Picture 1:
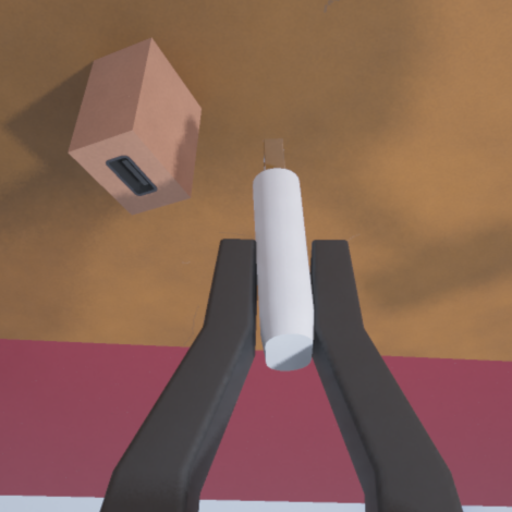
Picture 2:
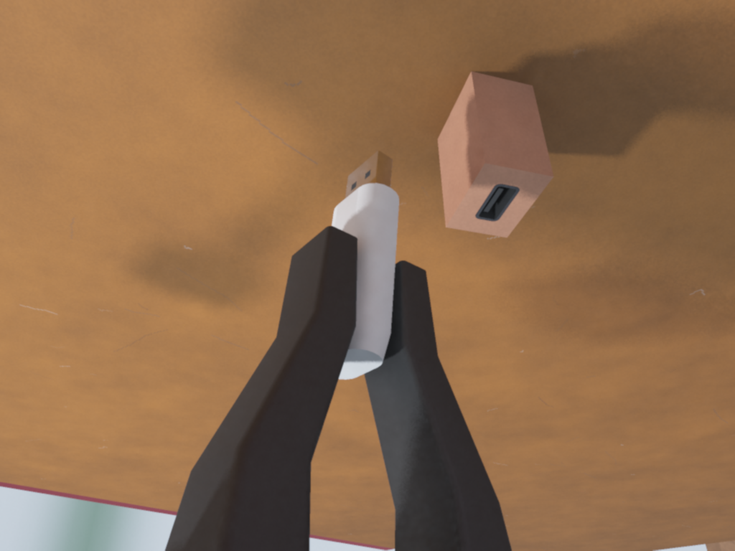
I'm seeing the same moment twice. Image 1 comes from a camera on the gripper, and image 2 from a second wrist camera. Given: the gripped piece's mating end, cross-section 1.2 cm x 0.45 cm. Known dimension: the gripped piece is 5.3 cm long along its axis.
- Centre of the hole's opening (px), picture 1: [132, 176]
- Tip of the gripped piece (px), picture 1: [273, 157]
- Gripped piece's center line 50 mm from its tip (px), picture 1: [287, 340]
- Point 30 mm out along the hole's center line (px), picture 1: [112, 275]
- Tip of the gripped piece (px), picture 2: [370, 167]
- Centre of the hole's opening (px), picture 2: [496, 203]
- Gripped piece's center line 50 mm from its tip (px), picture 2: [350, 352]
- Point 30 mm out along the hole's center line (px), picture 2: [512, 300]
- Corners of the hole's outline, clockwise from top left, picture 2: [498, 185], [517, 189], [495, 219], [477, 216]
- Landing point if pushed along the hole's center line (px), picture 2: [370, 162]
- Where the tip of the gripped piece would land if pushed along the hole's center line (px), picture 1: [273, 152]
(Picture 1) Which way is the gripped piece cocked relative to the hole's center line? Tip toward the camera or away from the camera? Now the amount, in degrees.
Away, 3 degrees
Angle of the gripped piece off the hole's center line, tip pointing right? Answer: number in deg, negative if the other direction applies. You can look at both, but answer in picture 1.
-4
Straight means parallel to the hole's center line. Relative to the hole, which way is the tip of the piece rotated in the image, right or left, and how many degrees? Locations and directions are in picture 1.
Left, 4 degrees
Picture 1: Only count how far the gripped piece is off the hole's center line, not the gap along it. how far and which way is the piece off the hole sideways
33.5 mm right
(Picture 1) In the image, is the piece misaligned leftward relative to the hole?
No
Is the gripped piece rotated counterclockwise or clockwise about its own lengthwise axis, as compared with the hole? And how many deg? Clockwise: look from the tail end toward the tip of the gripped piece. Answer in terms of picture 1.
Clockwise, 24 degrees
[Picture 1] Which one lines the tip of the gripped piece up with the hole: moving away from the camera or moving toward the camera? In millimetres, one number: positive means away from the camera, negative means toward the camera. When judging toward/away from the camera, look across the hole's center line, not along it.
15.5
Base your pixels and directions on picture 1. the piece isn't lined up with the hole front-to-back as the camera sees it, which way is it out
forward, toward the camera
